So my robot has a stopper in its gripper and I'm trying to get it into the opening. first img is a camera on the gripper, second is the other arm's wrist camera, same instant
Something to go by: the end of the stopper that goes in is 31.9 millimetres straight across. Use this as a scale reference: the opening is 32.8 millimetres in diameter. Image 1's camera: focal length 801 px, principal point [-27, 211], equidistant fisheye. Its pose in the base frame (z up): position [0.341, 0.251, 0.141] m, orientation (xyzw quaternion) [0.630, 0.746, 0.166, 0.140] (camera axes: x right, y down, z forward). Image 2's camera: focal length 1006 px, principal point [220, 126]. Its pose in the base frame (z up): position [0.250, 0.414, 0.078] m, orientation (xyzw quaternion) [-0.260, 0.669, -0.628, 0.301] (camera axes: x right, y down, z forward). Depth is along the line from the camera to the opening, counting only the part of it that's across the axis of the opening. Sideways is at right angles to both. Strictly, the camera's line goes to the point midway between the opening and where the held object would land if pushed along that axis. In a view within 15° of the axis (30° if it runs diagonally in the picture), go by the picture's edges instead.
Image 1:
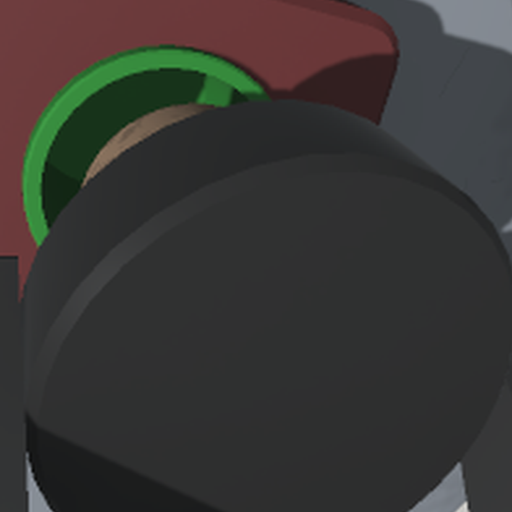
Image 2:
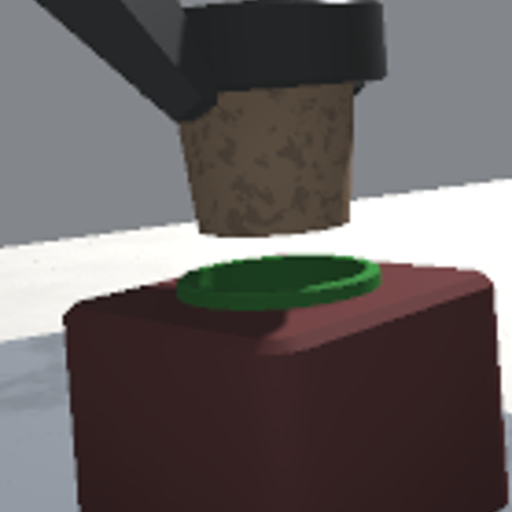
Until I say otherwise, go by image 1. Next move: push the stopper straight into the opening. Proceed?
Not yet. Shift the stopper 1.4 mm left. Then guide it straight in.
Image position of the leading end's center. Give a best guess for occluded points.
[187, 210]
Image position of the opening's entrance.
[163, 187]
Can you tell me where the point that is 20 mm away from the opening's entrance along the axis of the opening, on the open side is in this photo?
[200, 259]
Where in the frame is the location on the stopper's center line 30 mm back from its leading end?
[262, 349]
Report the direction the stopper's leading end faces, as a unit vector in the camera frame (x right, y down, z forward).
[0.00, -0.42, 0.91]
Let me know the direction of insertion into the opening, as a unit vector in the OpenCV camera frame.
[0.00, -0.42, 0.91]
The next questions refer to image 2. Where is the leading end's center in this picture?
[273, 225]
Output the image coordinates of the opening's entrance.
[277, 271]
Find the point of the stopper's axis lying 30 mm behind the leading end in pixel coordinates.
[261, 61]
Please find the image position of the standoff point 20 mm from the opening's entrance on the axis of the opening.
[269, 163]
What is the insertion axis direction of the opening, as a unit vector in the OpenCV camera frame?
[0.08, 1.00, 0.03]
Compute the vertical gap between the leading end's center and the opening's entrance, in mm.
8.7 mm
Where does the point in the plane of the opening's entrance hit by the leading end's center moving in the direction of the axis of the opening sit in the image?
[277, 273]
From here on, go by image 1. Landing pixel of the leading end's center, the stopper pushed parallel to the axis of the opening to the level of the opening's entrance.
[171, 182]
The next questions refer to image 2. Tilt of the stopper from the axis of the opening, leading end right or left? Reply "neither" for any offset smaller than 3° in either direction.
neither
